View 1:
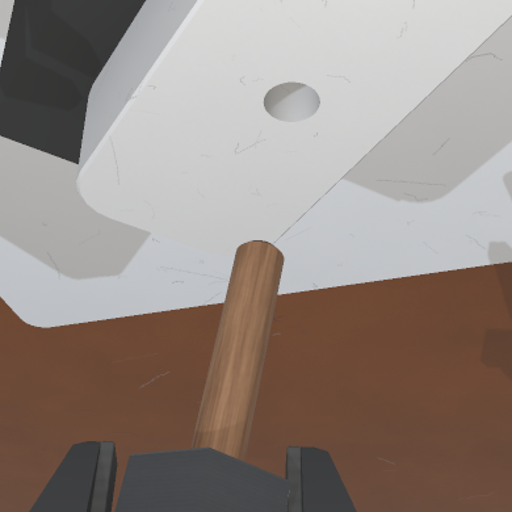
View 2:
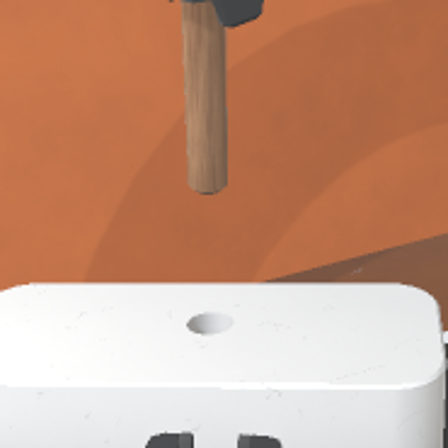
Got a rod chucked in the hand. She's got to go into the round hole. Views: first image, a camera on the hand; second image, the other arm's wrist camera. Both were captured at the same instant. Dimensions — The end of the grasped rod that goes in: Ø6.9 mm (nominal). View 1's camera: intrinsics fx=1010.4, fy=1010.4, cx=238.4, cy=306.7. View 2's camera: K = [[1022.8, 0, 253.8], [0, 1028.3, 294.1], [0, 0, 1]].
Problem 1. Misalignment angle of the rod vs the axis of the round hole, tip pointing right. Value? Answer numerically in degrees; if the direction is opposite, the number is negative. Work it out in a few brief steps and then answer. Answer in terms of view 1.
Tip at [261, 250]
30 mm back along its center line: [220, 440]
If it were straight, that would be at [257, 445]
The difference has a component of 36.7 px left
At about 7.95 px/mm, that's 36.7 / 7.95 = 4.6 mm
Its back end leans asin(4.6 / 30) = 9° that way, so its tip points right
Final answer: +9
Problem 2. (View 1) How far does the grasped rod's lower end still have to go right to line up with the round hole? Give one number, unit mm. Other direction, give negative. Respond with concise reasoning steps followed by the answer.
Tip at [261, 250], round hole at [291, 102]
Gap along the axis ≈ 28.5 mm
Pushed straight in, it lands at [264, 101]
Its miss has a component of 27.6 px left
Scale that way ≈ 6.39 px/mm
Offset = 27.6 / 6.39 = 4.3 mm
Final answer: +4.3
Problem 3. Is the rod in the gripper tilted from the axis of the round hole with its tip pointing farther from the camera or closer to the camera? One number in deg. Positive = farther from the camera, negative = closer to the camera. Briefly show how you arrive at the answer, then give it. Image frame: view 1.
If it were straight, the rod would be seen about 55° from end-on
It's seen about 54° from end-on
Its back end leans 55 - 54 = 1° closer to the camera, so its tip points farther from the camera
Final answer: +1
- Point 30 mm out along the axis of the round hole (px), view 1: [291, 259]
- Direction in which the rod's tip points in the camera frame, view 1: [0.18, -0.82, 0.54]
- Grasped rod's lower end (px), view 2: [208, 187]
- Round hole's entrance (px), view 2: [210, 323]
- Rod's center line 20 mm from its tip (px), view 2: [205, 78]
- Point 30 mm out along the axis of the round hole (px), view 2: [198, 172]
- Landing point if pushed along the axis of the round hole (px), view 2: [218, 332]
